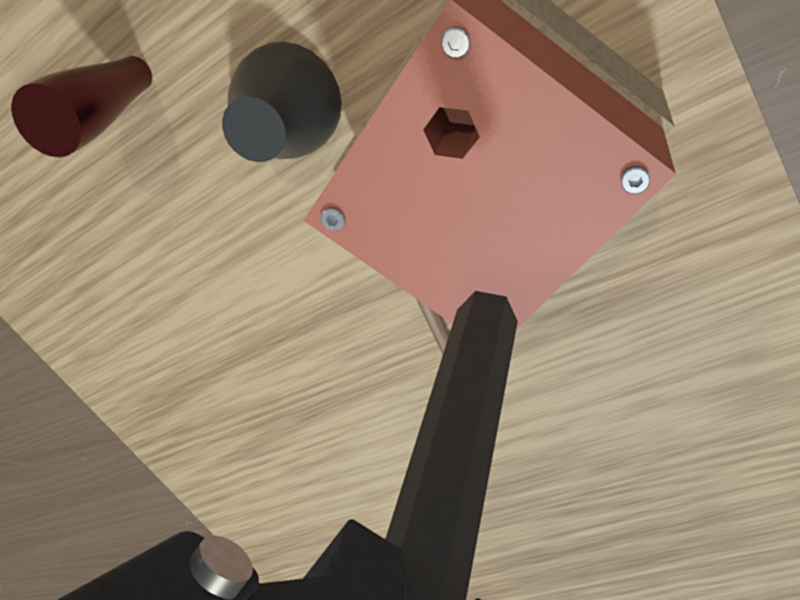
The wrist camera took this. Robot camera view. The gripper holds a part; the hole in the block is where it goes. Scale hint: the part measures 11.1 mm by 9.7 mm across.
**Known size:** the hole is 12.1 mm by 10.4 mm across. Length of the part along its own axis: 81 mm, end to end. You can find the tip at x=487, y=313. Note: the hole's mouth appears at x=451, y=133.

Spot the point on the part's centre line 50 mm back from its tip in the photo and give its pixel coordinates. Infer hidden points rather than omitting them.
x=432, y=536

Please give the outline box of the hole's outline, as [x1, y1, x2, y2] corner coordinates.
[424, 107, 478, 158]

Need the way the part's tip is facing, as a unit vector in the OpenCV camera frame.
[0.24, -0.55, 0.80]

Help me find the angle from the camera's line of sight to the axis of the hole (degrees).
20.9 degrees

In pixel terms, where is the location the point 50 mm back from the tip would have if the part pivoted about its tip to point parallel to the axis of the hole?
x=443, y=532

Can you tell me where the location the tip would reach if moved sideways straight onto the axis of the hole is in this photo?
x=420, y=203

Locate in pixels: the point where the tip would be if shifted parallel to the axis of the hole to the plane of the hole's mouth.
x=504, y=227

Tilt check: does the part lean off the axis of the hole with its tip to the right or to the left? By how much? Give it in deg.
Right, 1.4 degrees

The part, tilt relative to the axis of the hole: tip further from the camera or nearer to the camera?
Nearer

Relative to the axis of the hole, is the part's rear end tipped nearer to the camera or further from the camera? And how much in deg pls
Further, 1.7 degrees

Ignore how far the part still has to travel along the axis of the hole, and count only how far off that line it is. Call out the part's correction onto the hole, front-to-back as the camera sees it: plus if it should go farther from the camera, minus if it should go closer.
-17 mm

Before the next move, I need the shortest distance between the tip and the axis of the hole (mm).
24 mm
